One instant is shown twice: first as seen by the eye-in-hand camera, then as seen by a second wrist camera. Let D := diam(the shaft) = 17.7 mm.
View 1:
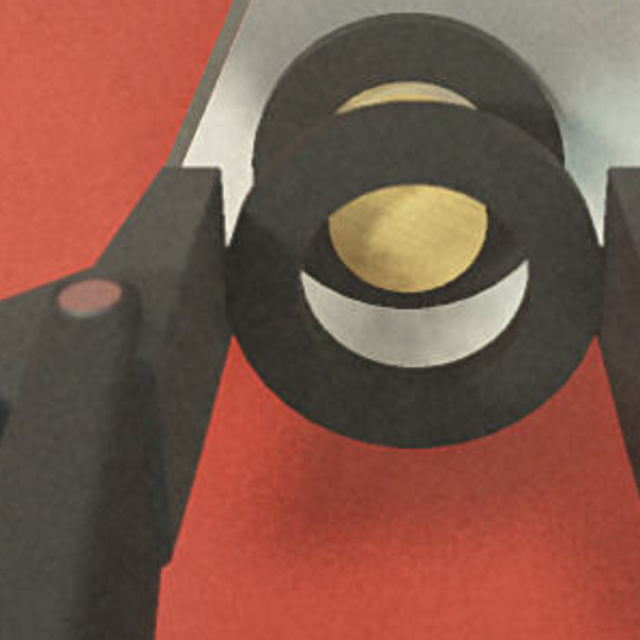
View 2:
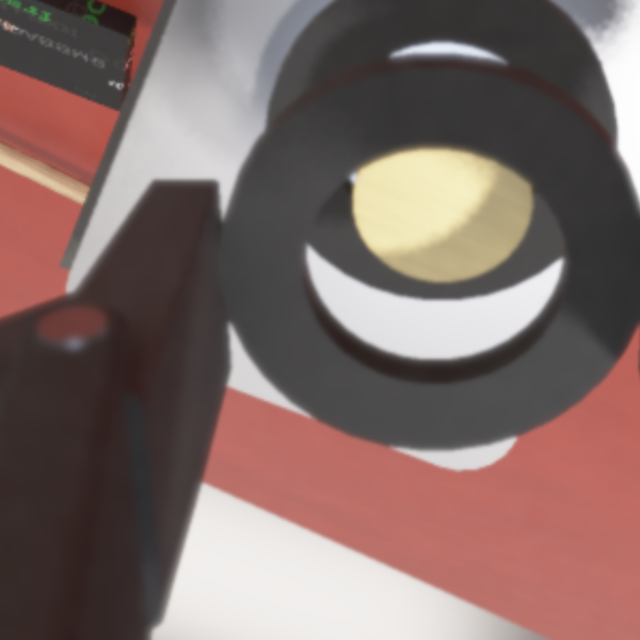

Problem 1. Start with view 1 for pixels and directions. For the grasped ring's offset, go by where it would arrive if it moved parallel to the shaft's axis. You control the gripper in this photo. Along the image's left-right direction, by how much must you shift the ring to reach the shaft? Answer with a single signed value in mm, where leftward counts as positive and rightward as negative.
+0.8 mm
